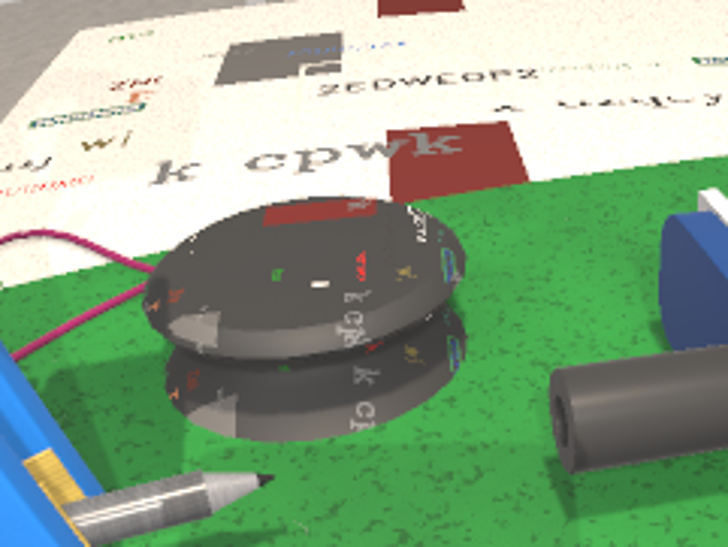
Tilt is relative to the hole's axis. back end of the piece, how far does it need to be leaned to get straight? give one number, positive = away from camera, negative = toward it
+7.0°
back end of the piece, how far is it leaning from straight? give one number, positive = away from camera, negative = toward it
-7.0°
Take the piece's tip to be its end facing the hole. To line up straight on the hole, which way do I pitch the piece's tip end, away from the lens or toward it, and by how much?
Toward the lens, 7.0°
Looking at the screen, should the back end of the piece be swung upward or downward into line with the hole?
upward
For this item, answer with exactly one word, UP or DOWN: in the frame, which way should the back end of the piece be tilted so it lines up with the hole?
UP
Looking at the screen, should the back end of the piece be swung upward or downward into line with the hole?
upward
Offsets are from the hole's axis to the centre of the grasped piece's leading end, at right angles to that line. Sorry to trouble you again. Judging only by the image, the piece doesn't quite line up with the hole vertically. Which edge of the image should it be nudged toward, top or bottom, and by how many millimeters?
Top, 2 mm
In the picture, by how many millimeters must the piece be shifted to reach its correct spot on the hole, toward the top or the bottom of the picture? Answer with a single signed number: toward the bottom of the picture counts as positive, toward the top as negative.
-2 mm
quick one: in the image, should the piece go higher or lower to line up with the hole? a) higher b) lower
a
